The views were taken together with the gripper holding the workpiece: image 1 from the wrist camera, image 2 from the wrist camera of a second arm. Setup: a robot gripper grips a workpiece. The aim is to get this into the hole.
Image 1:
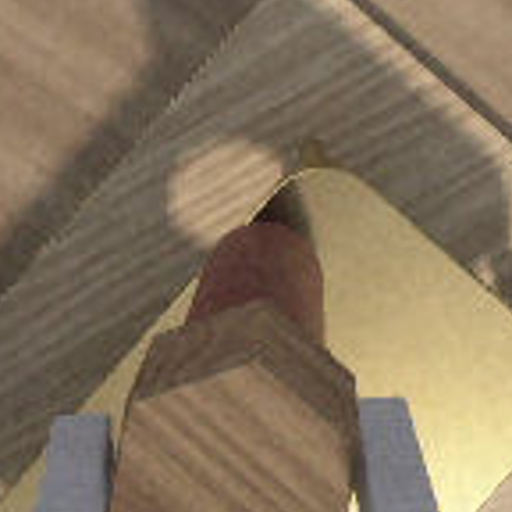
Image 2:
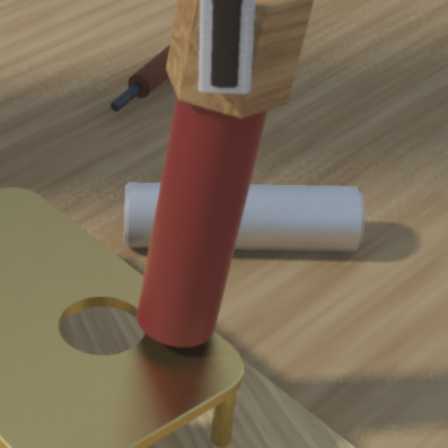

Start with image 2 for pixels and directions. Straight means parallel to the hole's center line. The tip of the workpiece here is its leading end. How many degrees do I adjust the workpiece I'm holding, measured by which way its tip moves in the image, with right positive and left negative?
6°

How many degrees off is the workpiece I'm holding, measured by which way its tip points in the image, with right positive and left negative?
-6°

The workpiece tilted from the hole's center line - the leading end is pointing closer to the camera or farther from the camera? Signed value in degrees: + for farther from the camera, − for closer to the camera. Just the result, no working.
-2

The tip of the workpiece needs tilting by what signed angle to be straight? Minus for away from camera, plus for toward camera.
-2°

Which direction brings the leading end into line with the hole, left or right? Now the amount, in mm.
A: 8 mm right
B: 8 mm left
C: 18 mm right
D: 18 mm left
D

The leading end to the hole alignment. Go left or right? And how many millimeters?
18 mm left

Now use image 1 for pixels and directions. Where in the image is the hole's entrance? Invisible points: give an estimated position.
[271, 382]

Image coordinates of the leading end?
[262, 282]

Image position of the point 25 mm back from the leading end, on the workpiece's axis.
[256, 323]

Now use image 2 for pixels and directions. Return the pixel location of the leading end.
[175, 320]

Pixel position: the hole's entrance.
[102, 325]

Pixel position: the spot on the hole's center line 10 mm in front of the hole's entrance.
[102, 293]

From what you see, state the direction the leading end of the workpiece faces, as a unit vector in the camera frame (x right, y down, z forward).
[-0.09, 0.81, 0.58]

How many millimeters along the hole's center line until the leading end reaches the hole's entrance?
3 mm

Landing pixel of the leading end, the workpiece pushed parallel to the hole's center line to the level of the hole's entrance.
[175, 330]

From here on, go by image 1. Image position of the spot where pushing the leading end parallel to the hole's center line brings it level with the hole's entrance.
[262, 275]

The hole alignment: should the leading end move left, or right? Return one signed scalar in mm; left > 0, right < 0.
-1

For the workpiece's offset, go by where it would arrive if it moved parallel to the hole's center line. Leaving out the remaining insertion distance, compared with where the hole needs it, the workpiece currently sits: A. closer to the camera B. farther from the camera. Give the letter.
A

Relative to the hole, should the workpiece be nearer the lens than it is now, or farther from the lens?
Farther
